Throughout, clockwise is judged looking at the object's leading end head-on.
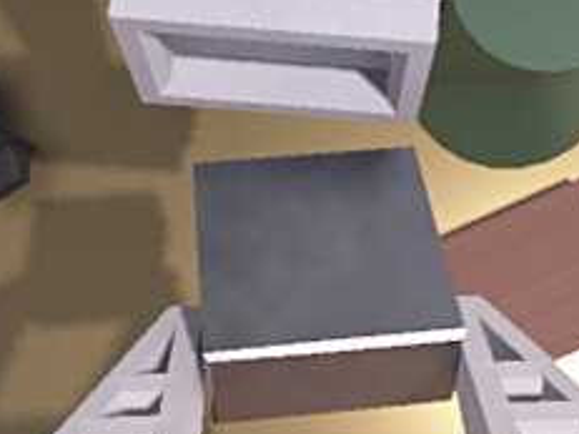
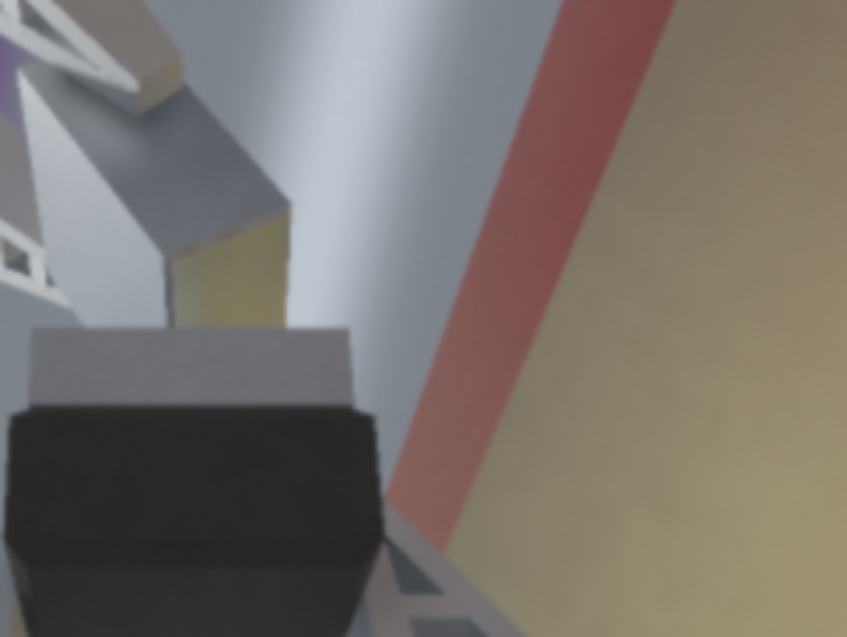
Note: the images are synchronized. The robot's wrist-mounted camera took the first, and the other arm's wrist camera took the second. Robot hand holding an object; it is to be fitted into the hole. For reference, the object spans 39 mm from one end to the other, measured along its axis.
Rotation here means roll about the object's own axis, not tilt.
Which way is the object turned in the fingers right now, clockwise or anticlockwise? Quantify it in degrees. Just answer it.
1 deg anticlockwise
